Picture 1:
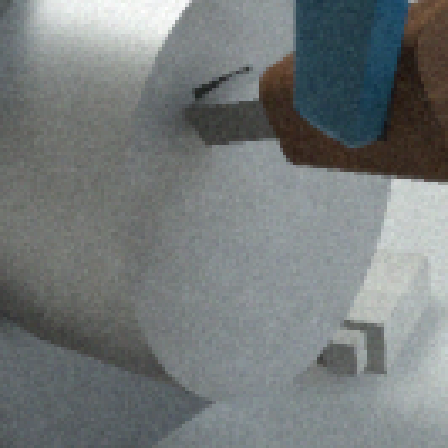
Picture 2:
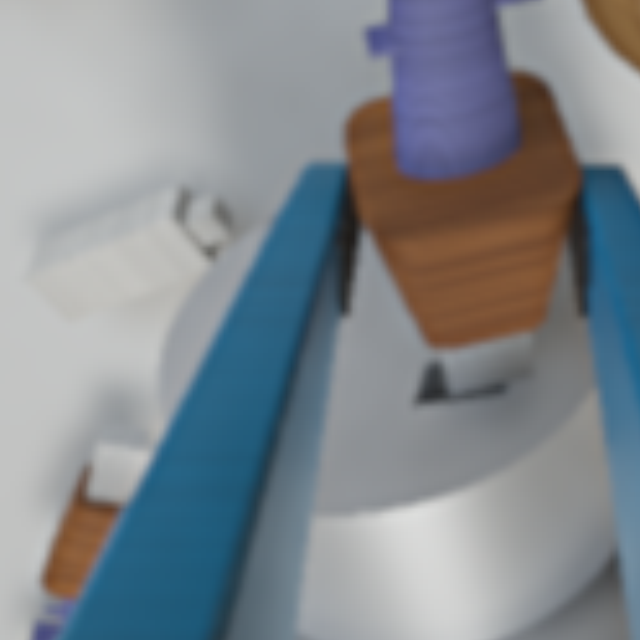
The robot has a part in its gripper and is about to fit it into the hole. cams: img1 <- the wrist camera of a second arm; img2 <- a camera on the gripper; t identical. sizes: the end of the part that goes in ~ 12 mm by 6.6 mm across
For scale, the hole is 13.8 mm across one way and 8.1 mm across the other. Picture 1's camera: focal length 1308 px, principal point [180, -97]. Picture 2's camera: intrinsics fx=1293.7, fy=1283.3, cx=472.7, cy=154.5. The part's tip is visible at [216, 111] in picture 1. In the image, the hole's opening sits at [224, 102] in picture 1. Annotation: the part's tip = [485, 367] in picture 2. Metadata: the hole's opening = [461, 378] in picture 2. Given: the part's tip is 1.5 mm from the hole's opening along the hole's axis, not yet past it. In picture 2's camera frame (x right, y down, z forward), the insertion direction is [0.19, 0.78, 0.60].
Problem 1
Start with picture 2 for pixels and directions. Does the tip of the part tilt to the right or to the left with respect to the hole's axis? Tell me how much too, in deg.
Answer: Left, 4°
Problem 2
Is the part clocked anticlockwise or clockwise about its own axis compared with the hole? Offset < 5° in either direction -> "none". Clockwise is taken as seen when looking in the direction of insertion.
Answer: Anticlockwise
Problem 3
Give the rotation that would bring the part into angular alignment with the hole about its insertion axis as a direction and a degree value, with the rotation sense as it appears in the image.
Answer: clockwise 11 deg
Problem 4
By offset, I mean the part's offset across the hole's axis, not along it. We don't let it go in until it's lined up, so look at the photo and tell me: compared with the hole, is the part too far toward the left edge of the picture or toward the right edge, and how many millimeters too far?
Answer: Toward the right edge, 3.7 mm
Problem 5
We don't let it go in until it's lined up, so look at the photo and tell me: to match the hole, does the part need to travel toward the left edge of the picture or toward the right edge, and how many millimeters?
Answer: Toward the left edge, 3.7 mm
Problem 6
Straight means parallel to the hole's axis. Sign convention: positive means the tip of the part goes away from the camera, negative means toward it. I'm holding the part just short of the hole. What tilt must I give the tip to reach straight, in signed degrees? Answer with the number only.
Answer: -16
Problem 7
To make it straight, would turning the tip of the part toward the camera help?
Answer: Yes
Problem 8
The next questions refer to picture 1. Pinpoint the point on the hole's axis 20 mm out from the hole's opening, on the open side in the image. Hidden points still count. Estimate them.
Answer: [335, 121]
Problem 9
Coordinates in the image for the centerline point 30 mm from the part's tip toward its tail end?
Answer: [366, 92]
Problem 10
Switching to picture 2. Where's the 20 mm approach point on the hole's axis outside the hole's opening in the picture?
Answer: [432, 277]
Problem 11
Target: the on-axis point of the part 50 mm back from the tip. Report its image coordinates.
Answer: [459, 153]
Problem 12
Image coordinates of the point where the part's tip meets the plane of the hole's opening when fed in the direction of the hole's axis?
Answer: [487, 374]
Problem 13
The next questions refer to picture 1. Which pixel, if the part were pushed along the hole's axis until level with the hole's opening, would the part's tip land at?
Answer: [208, 110]
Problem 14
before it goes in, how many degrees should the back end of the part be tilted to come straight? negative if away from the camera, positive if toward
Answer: -12°
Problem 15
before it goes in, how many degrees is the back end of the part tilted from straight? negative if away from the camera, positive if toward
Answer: +12°
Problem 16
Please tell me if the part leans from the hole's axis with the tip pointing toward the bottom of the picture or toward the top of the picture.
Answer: Down
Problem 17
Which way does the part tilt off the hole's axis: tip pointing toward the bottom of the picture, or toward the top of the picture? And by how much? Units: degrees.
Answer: Down, 11°
